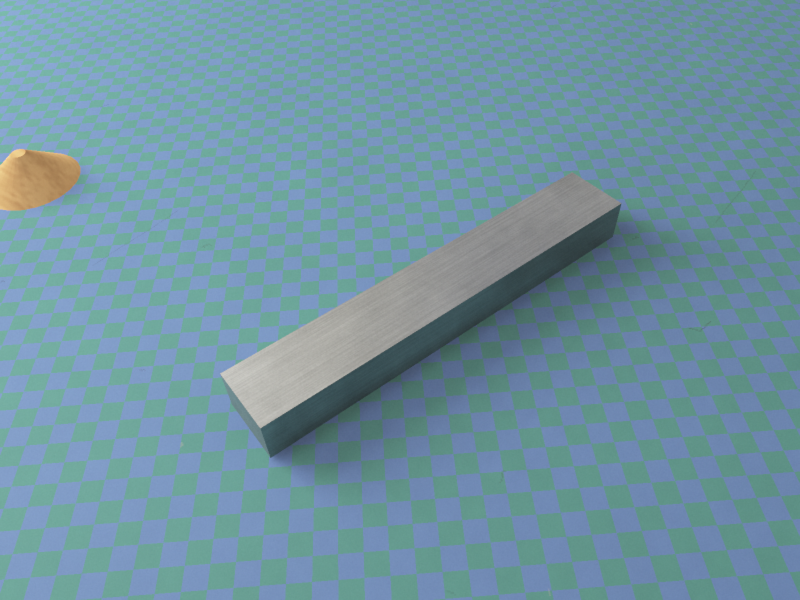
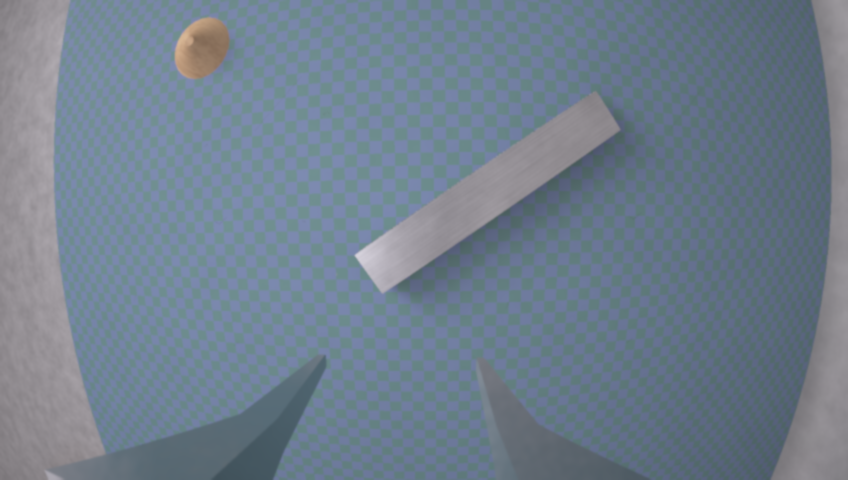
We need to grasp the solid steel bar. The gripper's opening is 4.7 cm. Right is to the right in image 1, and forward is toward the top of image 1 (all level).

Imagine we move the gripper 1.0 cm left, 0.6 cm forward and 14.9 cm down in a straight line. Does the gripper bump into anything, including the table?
No.
